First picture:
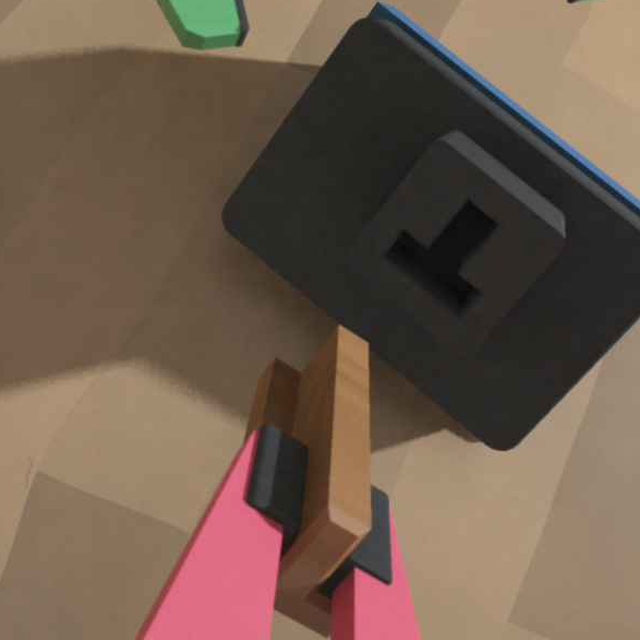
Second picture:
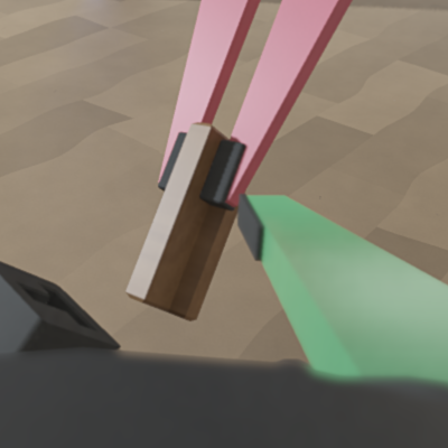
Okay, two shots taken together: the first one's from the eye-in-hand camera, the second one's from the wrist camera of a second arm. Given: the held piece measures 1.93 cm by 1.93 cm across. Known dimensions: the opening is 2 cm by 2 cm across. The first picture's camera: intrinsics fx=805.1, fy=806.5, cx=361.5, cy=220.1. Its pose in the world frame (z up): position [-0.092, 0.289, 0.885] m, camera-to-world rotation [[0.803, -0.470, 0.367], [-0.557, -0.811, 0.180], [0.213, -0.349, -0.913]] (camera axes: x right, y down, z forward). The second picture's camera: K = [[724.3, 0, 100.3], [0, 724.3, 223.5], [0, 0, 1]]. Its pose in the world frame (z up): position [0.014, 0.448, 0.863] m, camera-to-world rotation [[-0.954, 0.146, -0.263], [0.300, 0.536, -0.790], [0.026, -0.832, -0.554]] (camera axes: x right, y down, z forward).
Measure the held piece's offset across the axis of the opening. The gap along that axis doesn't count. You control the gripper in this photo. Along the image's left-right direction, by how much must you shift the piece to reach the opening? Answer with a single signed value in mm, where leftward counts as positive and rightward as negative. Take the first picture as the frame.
-23.3 mm
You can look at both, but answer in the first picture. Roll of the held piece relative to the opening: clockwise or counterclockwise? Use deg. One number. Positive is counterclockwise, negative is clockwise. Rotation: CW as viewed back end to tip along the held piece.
+1
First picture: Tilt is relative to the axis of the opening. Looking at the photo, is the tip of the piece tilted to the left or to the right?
To the left.
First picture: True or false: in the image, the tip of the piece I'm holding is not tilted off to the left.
False
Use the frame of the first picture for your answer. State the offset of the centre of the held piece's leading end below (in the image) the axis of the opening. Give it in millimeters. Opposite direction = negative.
+22.4
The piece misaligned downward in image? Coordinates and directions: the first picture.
Yes
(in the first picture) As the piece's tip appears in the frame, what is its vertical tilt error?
Tip tilted up
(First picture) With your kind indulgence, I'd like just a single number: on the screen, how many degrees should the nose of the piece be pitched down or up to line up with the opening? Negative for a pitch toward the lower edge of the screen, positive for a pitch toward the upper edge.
-8°
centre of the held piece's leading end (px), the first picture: x=325, y=366
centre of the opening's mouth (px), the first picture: x=451, y=250
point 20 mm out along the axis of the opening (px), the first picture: x=437, y=276
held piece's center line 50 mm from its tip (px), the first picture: x=310, y=546
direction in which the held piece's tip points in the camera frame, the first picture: [0.00, -0.34, 0.94]
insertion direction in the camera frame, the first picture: [0.23, -0.20, 0.95]
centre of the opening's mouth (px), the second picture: x=51, y=300
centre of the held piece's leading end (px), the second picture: x=152, y=306
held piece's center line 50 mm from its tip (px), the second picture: x=213, y=148
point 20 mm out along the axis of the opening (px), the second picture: x=93, y=238
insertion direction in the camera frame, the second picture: [-0.56, 0.83, 0.09]
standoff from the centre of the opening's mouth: 10.7 mm
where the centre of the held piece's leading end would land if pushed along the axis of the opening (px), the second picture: x=131, y=336
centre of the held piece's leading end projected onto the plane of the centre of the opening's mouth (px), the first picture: x=339, y=347
